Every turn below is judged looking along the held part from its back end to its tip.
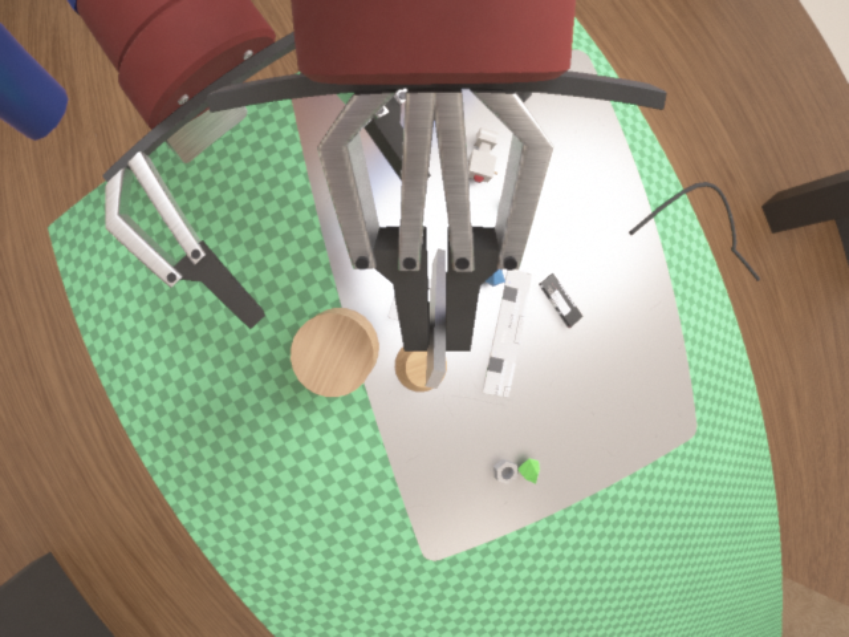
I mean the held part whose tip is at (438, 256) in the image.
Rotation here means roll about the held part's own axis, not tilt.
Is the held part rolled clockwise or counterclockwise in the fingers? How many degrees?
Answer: clockwise, 18°
